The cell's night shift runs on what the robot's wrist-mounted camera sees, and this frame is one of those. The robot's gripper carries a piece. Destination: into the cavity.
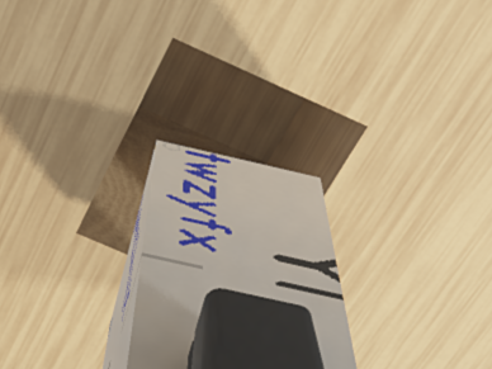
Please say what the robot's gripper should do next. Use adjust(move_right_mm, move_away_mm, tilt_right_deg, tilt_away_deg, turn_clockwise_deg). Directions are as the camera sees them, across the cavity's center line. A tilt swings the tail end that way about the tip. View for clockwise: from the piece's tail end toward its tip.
adjust(-1.0, -2.8, -4, 7, 11)
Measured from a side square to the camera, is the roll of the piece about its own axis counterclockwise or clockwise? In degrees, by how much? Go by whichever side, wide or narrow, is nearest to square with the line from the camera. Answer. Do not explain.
clockwise, 13.5°
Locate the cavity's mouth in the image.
(215, 182)
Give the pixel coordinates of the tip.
(212, 251)
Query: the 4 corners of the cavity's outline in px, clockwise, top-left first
(172, 37), (368, 126), (253, 308), (75, 233)
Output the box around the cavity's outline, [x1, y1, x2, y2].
[75, 37, 368, 308]
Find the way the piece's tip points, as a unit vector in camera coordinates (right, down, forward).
[0.00, -0.37, 0.93]
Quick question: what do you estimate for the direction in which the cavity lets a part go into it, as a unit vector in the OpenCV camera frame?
[0.09, -0.48, 0.87]
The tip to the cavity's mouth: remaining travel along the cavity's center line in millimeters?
12 mm
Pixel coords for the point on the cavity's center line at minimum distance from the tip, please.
(207, 233)
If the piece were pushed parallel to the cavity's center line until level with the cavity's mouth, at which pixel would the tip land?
(220, 199)
